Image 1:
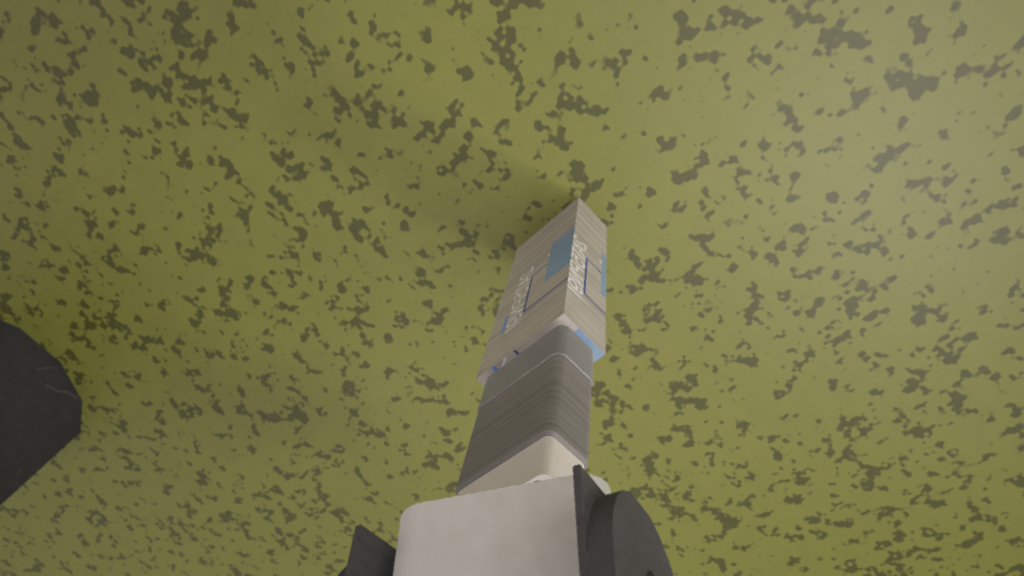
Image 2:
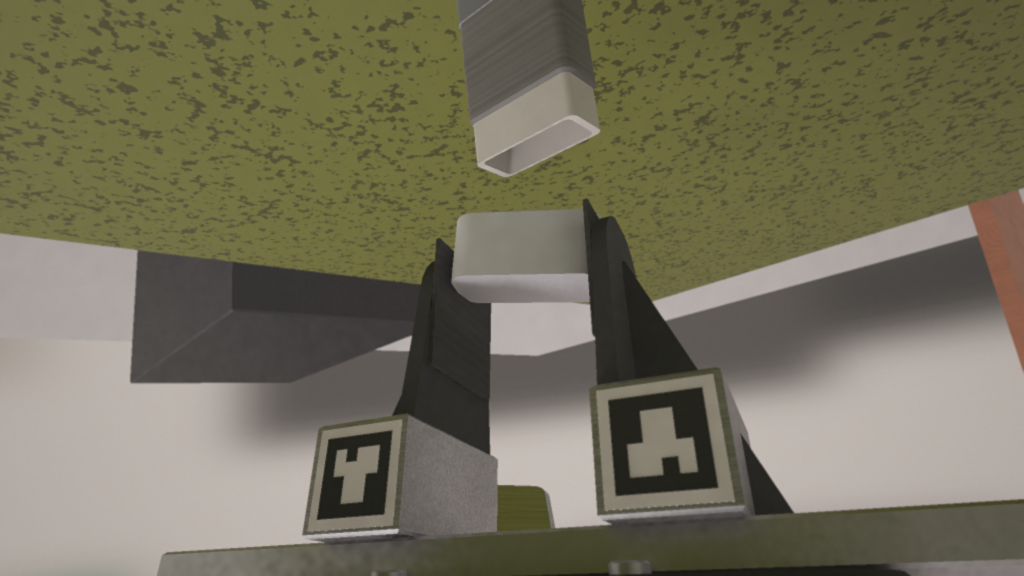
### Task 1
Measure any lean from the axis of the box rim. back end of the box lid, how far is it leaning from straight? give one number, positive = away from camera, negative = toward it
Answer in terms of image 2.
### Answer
-7°
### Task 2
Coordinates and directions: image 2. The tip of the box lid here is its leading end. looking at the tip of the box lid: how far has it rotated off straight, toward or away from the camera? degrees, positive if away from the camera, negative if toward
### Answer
+7°
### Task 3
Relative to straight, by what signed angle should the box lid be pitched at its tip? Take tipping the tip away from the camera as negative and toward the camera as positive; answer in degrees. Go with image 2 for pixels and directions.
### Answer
+7°
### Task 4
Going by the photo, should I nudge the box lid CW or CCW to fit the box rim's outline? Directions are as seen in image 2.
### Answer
Nudge it 31° CCW.
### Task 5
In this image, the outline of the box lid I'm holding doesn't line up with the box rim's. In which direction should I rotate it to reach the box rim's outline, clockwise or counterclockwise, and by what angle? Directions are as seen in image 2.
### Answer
Counterclockwise, 31°.
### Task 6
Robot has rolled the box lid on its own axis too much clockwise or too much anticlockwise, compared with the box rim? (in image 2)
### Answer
clockwise
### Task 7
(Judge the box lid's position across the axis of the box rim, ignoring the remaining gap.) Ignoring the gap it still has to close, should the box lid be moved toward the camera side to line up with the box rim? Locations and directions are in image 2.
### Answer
Yes
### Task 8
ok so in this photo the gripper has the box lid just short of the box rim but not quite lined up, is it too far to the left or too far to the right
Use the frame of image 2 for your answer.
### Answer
too far to the left
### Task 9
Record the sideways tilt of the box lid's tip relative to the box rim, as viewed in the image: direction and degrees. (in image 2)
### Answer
Right, 9°
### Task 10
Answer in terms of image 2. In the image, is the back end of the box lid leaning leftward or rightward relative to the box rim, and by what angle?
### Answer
Leftward, 9°
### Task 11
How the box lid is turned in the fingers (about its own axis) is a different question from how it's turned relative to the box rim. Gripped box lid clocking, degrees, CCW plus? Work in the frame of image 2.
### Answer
-15°
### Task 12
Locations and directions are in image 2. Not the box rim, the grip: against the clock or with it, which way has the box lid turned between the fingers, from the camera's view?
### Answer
with
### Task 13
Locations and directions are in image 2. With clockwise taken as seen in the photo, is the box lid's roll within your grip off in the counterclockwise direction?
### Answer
No
